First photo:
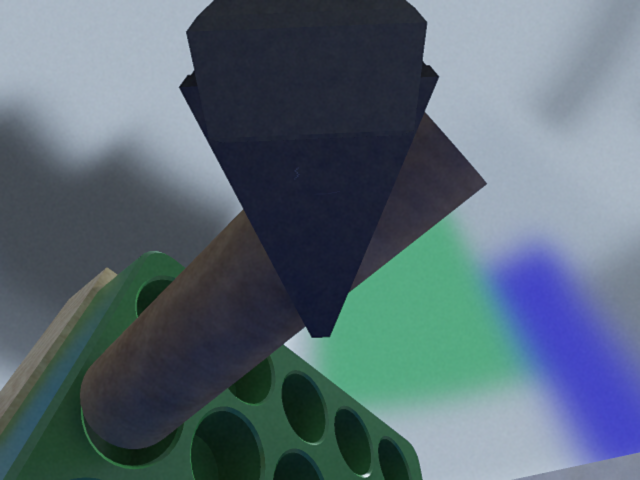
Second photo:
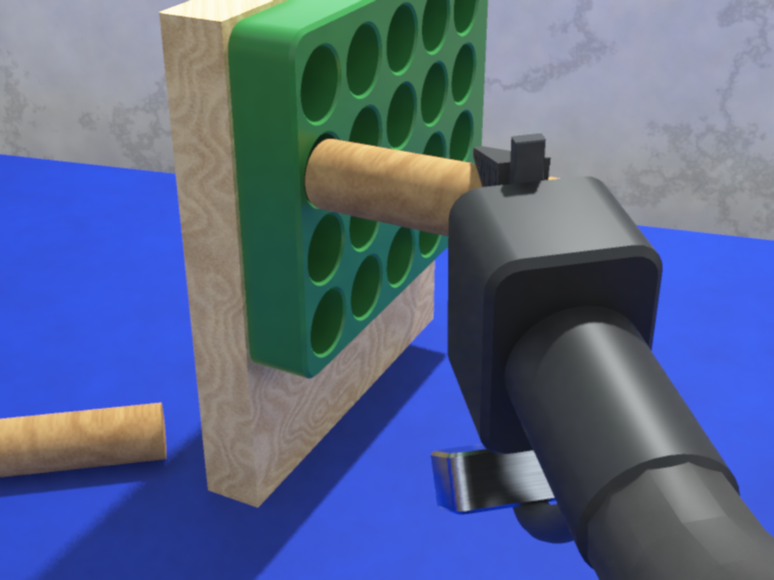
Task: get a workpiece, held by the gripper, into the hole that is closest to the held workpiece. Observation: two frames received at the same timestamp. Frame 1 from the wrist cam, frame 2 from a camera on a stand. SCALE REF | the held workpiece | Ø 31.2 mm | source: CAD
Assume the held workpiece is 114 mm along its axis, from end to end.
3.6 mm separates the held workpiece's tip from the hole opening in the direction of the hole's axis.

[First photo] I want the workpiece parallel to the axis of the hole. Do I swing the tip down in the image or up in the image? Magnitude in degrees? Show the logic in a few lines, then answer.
Tip at (134,395)
50 mm back along its center line: (236,303)
If it were straight, that would be at (251,323)
The difference has a component of 24.6 px up in the image
At about 3.87 px/mm, that's 24.6 / 3.87 = 6.4 mm
Its tail end leans asin(6.4 / 50) = 7° that way, so its tip points down in the image
Answer: Up, 7°
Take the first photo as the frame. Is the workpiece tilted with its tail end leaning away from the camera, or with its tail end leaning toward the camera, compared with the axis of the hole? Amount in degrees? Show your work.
If it were straight, the workpiece would be seen about 38° from end-on
It's seen about 37° from end-on
Its tail end leans 38 - 37 = 1° toward the camera, so its tip points away from the camera
Answer: Toward, 1°
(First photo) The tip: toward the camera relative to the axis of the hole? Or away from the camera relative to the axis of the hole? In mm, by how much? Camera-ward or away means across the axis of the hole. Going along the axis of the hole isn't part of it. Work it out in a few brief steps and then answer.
The first photo: tip at (134,395), hole at (138,406)
The second photo: tip at (326,174), hole at (324,169)
Let g be the gap along the axis, d the offset away from the first photo's camera, and s the offset downward in the first photo
s ≈ -3.5 mm
In the first photo it looks 0.4 mm out along the axis: 0.61 g + 0.79 d + 0.02 s = 0.4
In the second photo it looks 1.4 mm out along the axis: 0.88 g + 0.08 d + 0.46 s = 1.4
Solving: g = 3.6 mm, d = -2.2 mm
Answer: Toward, 2.2 mm
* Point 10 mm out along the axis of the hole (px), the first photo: (158,394)
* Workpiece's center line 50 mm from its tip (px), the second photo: (423,192)
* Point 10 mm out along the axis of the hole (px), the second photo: (344,173)
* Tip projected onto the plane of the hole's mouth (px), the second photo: (319,172)
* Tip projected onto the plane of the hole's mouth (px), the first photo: (127,399)
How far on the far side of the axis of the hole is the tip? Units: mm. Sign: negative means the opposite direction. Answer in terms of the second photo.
-3.9
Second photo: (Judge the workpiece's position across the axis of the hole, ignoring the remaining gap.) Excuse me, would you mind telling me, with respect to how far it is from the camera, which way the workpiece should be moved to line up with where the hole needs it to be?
Farther from the camera
